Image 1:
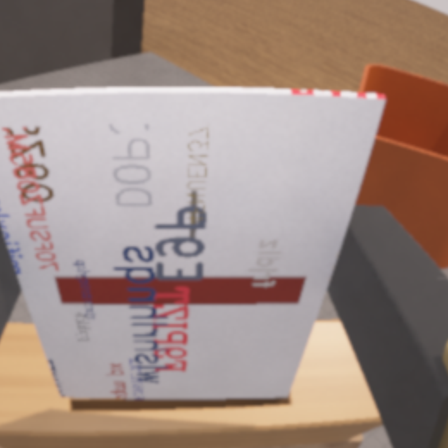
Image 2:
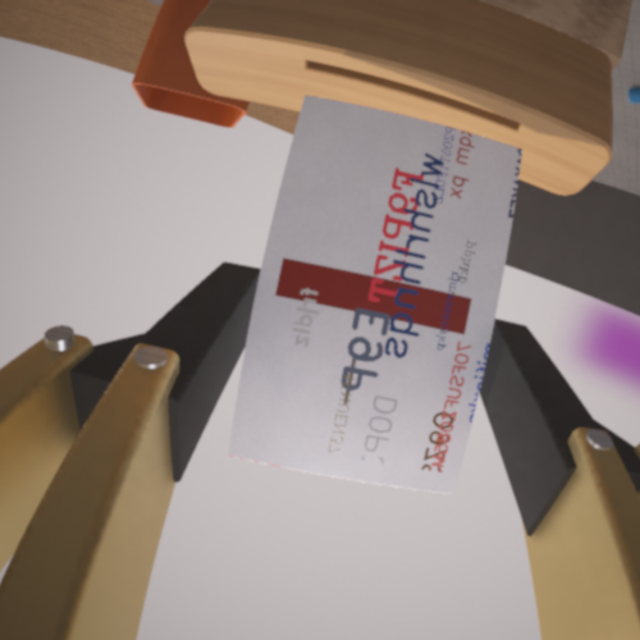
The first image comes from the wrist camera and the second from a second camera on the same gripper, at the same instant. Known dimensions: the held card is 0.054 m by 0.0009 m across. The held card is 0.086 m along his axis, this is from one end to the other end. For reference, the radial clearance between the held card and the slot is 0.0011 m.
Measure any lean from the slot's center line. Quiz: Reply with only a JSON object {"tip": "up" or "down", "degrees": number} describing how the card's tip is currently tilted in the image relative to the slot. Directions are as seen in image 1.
{"tip": "down", "degrees": 13}
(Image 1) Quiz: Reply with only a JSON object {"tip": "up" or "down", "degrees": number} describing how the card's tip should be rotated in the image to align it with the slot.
{"tip": "up", "degrees": 13}
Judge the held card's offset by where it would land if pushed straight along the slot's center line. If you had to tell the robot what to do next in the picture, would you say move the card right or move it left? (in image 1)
I'd say move it right.
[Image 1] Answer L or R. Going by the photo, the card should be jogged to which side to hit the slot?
R
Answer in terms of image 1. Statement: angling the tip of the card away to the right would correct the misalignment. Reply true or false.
false
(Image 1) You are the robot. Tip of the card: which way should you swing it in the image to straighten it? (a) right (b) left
b
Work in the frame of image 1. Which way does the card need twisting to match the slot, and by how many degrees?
Counterclockwise, 4°
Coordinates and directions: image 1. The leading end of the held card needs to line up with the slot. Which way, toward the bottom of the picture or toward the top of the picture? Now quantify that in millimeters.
0.4 mm up
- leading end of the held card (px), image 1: [174, 397]
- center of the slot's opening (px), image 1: [182, 403]
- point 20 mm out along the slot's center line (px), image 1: [194, 384]
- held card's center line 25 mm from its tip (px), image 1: [174, 343]
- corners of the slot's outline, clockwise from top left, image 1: [69, 399], [289, 393], [290, 404], [69, 410]
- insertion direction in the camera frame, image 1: [-0.11, 0.41, 0.91]
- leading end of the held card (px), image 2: [417, 118]
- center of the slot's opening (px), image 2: [413, 91]
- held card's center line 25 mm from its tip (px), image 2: [397, 215]
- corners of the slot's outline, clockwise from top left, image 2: [305, 60], [521, 124], [517, 131], [306, 68]
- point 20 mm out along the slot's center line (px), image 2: [391, 151]
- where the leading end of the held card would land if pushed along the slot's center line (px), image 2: [425, 94]
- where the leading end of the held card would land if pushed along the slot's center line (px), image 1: [170, 404]
